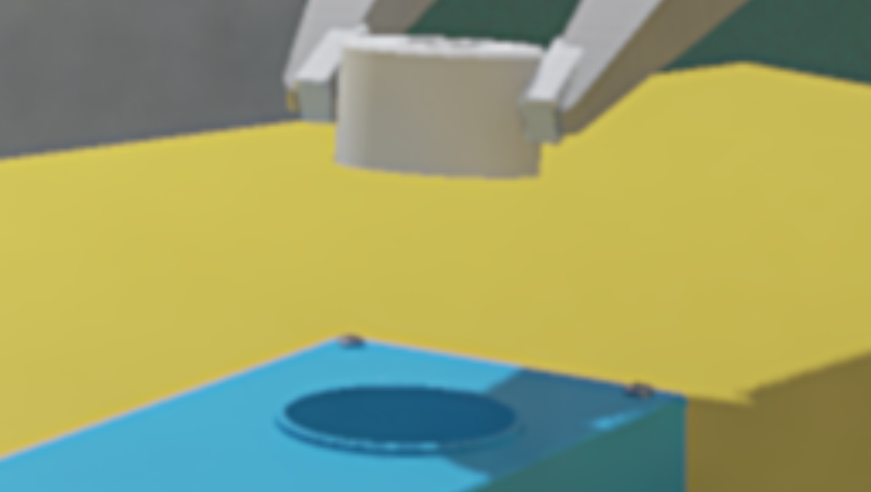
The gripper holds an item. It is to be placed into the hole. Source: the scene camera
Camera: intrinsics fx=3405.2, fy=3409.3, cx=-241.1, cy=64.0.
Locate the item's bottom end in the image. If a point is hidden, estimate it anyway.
[436, 168]

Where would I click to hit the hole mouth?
[399, 413]

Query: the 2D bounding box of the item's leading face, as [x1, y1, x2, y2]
[334, 158, 539, 179]

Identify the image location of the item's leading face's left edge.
[334, 161]

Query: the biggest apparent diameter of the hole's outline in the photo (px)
233 px

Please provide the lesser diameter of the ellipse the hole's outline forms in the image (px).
61 px

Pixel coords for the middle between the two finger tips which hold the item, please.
[424, 112]

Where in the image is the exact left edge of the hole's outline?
[283, 411]

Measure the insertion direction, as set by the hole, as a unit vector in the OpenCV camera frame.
[0.03, 0.99, 0.16]

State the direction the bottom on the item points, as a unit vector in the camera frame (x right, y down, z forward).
[-0.05, 1.00, 0.06]

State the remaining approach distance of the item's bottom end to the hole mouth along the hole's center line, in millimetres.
37 mm

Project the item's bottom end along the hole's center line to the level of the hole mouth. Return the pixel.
[435, 405]

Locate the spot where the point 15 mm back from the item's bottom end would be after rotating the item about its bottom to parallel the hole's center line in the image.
[437, 71]

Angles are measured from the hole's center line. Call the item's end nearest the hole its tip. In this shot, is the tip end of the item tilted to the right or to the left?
It's tilted to the left.

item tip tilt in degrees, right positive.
-3

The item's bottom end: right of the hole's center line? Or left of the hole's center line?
Right

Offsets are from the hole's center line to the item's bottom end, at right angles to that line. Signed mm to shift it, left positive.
5 mm

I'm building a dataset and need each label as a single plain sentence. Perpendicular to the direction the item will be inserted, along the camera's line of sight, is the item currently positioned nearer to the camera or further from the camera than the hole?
It is positioned further from the camera.

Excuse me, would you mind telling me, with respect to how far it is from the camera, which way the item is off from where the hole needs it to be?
Too far from the camera

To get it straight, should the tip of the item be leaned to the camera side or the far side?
Lean it 7° to the far side.

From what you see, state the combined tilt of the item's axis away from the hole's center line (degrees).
7 deg
